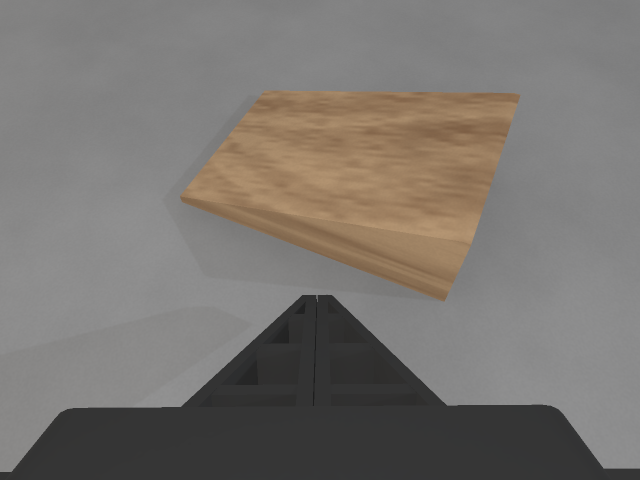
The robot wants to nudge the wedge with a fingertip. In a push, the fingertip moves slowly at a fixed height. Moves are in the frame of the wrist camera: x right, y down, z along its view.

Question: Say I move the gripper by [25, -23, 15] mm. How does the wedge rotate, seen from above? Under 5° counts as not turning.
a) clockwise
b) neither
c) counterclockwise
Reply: c
